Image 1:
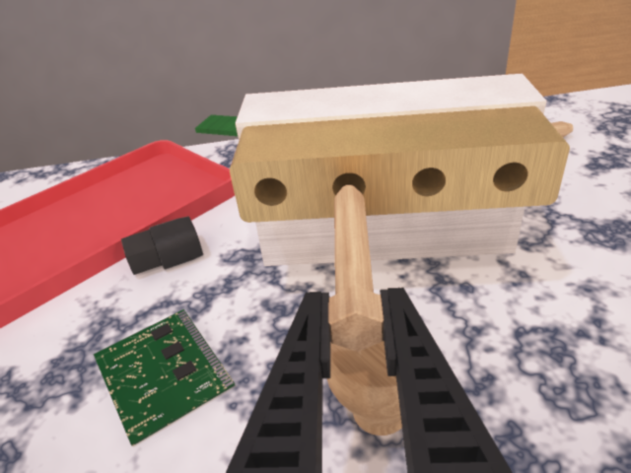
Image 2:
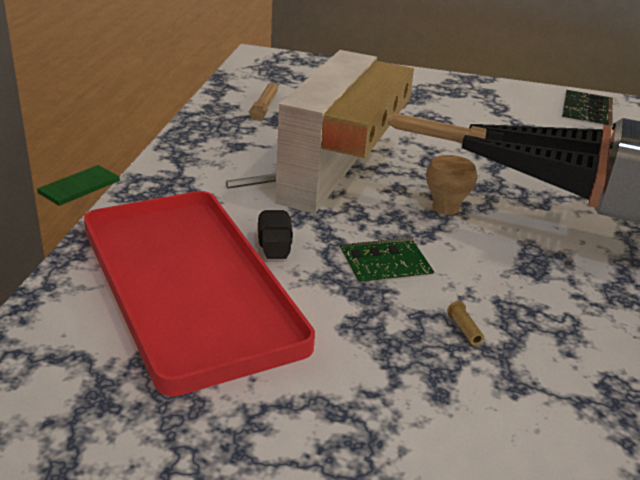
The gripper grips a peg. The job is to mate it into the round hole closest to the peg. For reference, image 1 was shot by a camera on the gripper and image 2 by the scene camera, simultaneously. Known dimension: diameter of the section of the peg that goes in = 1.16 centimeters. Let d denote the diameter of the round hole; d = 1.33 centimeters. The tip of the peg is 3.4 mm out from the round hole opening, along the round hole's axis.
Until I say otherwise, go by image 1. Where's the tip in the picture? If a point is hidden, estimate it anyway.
(348,191)
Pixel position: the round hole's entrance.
(348,187)
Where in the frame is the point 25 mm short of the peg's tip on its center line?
(350,229)
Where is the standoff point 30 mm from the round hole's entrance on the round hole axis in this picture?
(351,232)
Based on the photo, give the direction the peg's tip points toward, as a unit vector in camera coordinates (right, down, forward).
[0.02, -0.61, 0.79]
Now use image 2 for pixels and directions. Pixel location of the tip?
(388,119)
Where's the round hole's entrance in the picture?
(384,118)
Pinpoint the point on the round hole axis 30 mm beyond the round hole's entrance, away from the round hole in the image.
(422,126)
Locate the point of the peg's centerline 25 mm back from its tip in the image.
(420,126)
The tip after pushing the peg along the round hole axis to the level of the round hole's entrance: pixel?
(384,118)
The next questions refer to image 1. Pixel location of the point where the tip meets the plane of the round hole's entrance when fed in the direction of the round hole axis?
(348,187)
